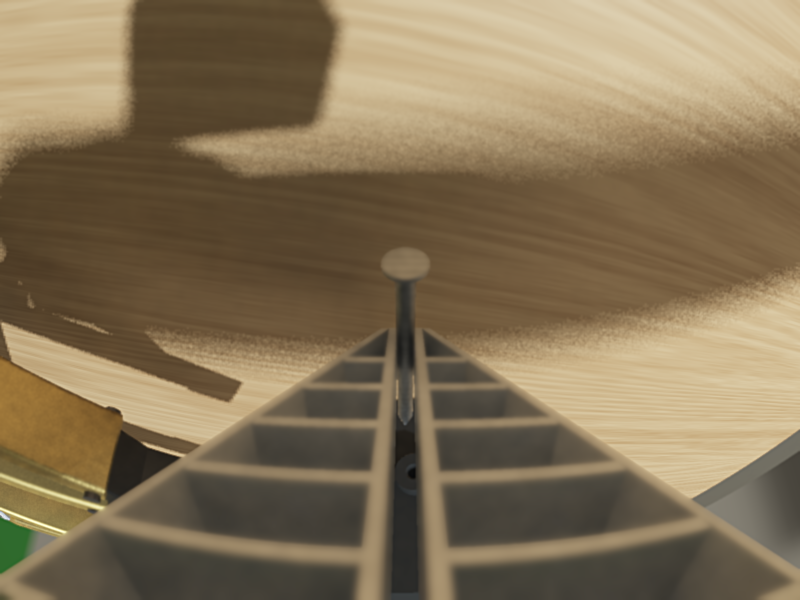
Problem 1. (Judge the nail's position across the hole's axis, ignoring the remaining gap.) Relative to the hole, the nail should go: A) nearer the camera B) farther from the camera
A
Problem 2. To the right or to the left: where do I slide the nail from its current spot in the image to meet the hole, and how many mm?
To the left, 2.4 mm
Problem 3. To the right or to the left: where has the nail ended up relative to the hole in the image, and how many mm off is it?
To the right, 2.4 mm
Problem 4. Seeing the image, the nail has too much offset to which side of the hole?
The right
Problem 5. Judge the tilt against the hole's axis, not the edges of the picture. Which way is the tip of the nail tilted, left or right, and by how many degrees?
Left, 9 degrees
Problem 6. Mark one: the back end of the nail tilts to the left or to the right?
right
